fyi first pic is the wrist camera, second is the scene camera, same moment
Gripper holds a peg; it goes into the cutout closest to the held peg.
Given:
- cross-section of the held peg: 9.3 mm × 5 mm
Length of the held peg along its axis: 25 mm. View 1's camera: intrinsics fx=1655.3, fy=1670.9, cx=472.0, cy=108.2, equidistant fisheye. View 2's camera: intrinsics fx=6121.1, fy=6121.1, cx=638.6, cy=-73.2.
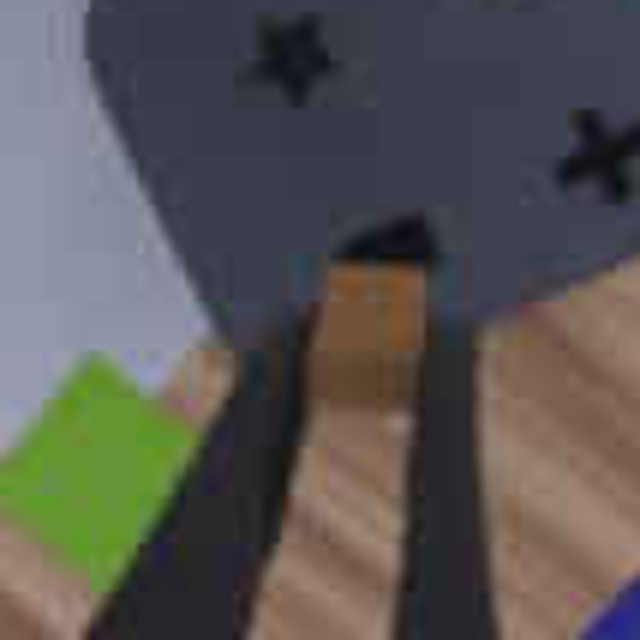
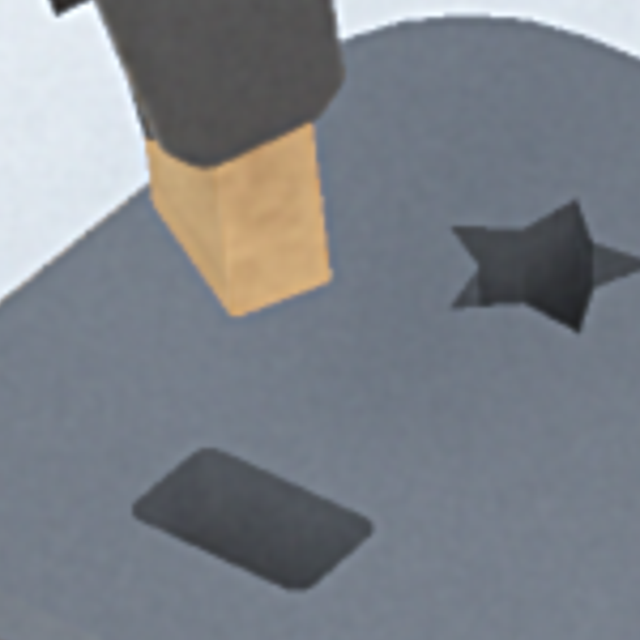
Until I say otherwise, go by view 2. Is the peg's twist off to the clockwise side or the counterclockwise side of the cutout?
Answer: clockwise
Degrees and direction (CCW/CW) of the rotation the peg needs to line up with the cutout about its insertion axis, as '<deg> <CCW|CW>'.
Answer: 28.3 CCW
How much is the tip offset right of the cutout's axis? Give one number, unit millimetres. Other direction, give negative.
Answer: 0
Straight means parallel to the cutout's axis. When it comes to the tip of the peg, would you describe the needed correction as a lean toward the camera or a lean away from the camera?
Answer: Toward
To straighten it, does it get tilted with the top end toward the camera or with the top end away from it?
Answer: Top away
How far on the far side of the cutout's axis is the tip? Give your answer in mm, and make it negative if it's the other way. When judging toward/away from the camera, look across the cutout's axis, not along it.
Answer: 0
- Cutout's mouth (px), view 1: [388, 255]
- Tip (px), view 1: [377, 290]
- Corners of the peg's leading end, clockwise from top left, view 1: [330, 263], [426, 268], [424, 317], [329, 312]
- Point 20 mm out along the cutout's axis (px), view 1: [372, 298]
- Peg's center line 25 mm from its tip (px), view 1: [362, 383]
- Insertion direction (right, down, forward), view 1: [0.02, -0.12, 0.99]
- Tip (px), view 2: [241, 239]
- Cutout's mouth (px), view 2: [252, 518]
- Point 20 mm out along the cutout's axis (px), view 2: [236, 178]
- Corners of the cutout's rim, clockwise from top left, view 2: [122, 512], [204, 442], [383, 524], [301, 597]
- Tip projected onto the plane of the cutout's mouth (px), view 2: [254, 520]
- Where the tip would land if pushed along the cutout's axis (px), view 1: [390, 255]
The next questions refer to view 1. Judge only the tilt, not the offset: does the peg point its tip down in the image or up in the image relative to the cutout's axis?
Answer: Up
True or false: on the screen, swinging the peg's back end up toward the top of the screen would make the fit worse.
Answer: False
